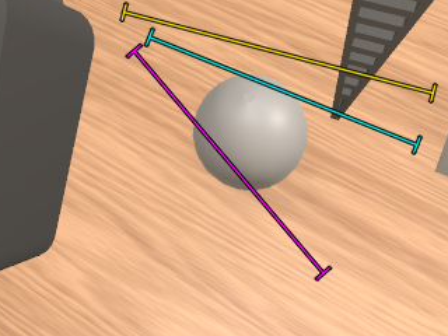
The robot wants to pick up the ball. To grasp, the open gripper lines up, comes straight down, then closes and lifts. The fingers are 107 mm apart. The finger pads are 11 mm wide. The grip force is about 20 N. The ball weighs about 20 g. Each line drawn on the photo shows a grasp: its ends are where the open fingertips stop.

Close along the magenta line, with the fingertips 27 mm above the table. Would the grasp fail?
Yes
